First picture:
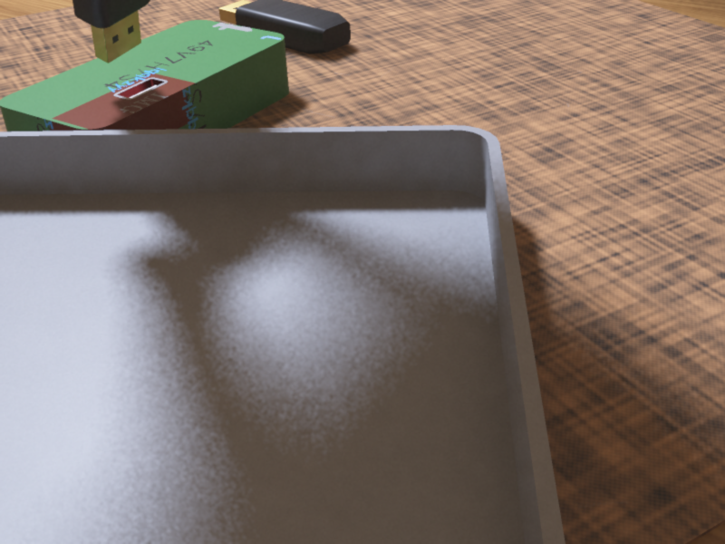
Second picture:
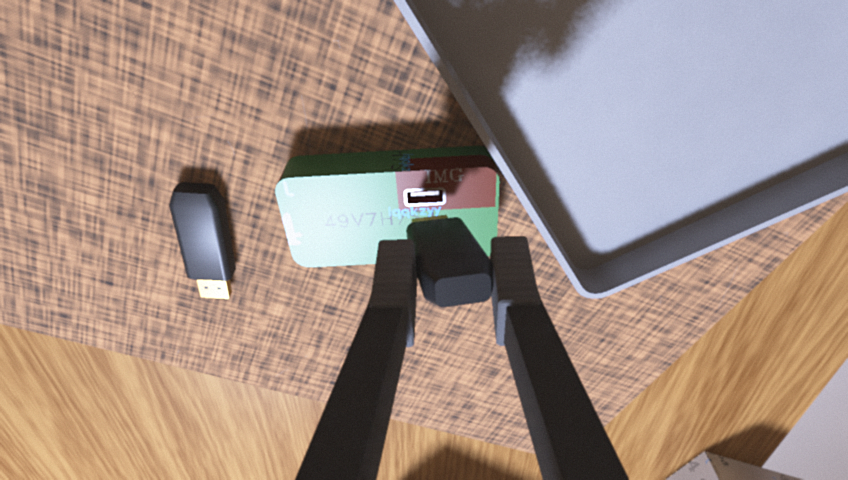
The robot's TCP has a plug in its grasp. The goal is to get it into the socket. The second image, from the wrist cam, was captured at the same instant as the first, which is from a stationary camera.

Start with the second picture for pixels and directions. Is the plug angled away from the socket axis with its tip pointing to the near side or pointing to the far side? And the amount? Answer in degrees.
Far side, 15 degrees
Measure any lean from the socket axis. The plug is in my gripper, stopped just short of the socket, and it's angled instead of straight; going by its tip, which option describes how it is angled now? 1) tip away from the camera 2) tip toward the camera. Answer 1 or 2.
1
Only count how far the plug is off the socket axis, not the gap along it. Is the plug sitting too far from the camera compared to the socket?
Yes
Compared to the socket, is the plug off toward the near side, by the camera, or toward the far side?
Toward the far side, 4 mm.
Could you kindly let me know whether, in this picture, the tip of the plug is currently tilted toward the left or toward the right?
The tip is tilted toward the left.
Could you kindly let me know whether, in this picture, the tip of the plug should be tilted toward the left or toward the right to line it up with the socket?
The tip should be tilted toward the right.
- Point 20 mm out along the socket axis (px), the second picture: (425, 229)
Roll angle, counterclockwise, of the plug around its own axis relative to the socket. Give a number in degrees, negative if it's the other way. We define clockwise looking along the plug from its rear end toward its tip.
0
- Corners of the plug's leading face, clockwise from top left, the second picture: (411, 218), (446, 214), (447, 226), (412, 231)
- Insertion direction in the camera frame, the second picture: [-0.01, -0.59, 0.81]
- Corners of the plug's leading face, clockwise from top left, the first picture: (95, 57), (129, 36), (142, 43), (108, 64)
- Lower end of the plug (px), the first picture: (118, 50)
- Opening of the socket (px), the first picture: (141, 88)
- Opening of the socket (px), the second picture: (424, 197)
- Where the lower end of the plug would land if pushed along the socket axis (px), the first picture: (126, 87)
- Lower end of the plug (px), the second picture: (429, 222)
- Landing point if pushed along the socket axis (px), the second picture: (428, 207)
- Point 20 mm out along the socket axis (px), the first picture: (126, 11)
